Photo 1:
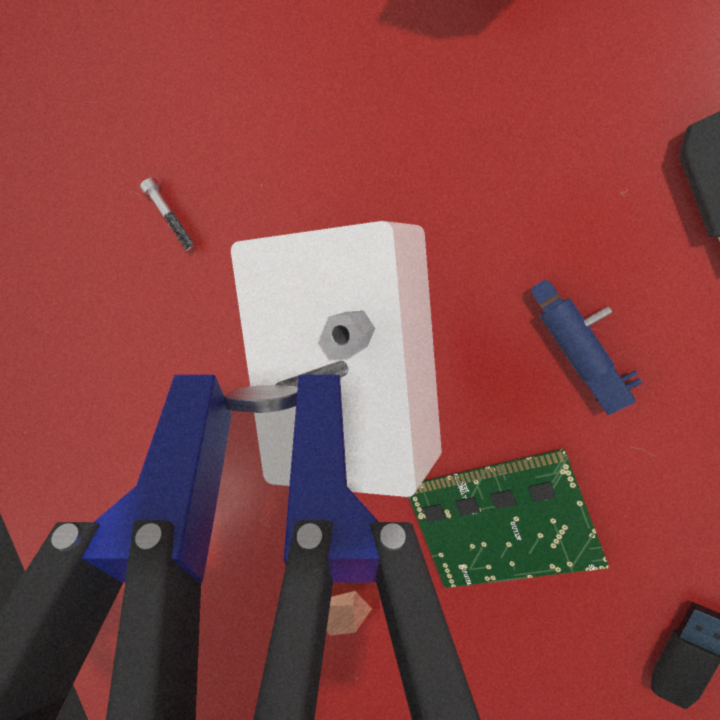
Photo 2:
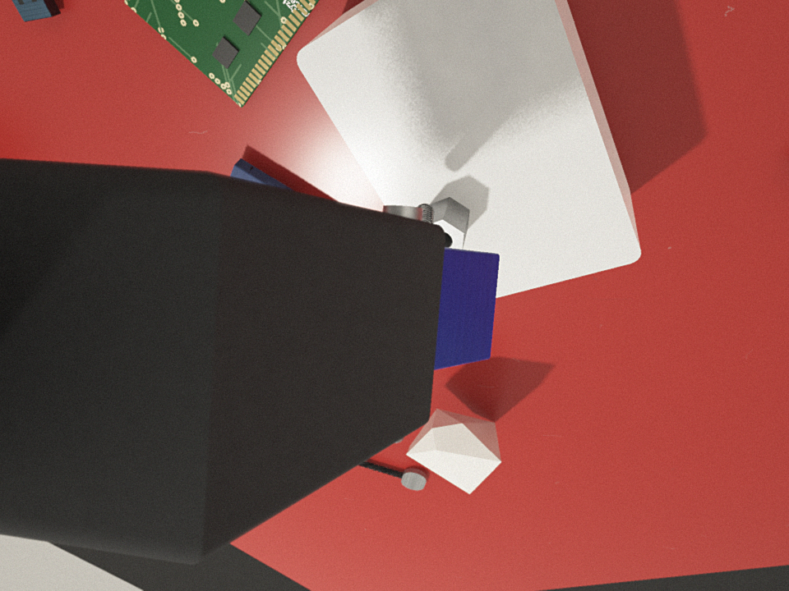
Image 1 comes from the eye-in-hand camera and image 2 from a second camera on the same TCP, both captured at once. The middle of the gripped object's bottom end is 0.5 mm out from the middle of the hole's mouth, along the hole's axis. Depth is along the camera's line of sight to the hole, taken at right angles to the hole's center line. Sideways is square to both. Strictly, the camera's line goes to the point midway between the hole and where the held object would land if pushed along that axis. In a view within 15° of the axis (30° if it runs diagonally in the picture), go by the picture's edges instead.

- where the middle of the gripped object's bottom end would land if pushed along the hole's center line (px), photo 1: [342, 367]
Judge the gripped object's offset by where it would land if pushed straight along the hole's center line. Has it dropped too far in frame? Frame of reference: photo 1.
Yes
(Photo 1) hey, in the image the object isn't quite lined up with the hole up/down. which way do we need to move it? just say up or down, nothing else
up
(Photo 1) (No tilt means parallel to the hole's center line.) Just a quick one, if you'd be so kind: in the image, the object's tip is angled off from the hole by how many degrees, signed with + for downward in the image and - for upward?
+3°
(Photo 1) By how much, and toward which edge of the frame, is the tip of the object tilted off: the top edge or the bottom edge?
3° toward the bottom edge
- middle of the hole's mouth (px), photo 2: [441, 240]
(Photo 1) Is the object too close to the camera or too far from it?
Too far
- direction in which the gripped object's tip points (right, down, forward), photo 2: [0.11, -0.62, 0.78]
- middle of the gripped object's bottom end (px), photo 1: [342, 368]
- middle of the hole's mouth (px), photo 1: [340, 335]
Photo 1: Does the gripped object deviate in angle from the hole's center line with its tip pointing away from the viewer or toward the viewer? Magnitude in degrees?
toward, 7°
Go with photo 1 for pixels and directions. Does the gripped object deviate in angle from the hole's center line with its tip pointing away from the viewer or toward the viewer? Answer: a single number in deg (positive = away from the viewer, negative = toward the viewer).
-7
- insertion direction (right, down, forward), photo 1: [0.39, -0.20, 0.90]
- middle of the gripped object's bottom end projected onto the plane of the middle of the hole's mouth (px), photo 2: [425, 210]
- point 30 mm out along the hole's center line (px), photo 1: [287, 354]
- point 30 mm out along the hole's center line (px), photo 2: [418, 317]
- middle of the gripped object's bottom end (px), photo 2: [424, 211]
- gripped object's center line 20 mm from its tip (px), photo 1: [300, 383]
